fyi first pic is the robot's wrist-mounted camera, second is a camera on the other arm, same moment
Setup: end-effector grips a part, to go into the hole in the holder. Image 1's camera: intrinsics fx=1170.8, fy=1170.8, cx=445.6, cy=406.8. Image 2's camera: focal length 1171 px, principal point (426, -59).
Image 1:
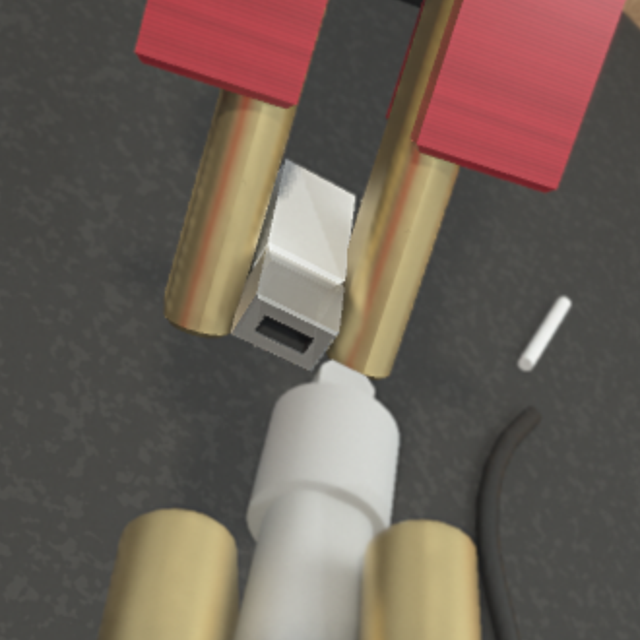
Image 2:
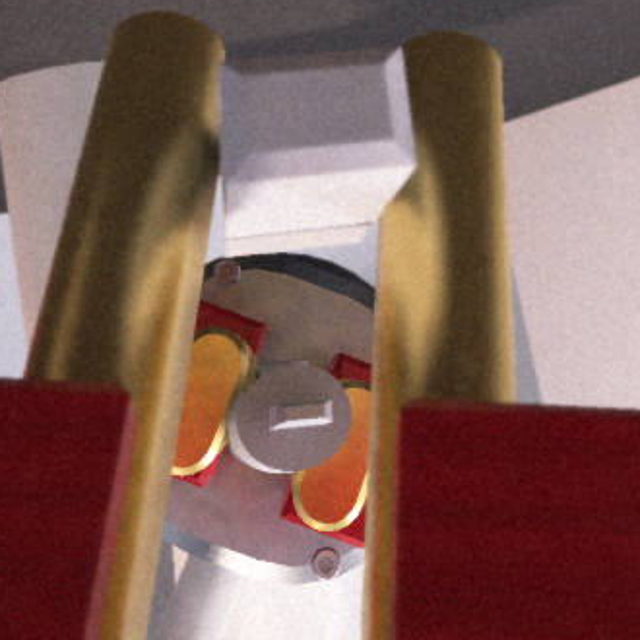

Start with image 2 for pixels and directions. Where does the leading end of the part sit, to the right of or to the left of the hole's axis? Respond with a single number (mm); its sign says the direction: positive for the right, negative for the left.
3.6
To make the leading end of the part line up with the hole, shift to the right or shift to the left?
left
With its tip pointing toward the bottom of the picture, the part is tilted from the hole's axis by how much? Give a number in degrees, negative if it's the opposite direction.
-2.5
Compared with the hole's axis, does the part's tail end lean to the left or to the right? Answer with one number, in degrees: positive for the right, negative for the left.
-3.4
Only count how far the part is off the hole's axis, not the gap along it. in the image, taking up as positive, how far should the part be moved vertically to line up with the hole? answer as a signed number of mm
+16.6 mm
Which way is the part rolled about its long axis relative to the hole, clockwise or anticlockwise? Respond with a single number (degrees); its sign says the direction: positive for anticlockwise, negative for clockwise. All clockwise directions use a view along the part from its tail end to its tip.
2.4
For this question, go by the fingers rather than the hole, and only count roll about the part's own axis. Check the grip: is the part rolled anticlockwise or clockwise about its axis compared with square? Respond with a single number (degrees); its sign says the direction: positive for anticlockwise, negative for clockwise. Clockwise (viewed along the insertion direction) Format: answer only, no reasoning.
-24.7
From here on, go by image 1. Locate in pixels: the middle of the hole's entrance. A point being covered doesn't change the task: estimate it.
(284, 335)
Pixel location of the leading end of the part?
(346, 372)
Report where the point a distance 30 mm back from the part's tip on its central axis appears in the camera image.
(307, 584)
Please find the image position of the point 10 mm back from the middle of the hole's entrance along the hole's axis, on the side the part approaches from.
(275, 386)
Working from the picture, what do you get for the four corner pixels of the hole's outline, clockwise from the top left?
(265, 316), (313, 339), (302, 354), (255, 331)
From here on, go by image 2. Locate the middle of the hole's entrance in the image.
(289, 205)
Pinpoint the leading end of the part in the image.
(305, 412)
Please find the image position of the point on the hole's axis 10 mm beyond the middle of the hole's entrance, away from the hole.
(284, 223)
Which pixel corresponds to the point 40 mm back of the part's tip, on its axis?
(268, 429)
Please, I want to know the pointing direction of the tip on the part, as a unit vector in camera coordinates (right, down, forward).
[0.21, -0.41, -0.89]
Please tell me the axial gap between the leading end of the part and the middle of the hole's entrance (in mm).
24.1 mm
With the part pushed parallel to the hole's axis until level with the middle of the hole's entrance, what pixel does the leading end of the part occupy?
(324, 409)
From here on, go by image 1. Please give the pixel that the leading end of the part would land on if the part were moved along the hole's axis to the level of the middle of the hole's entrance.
(359, 244)
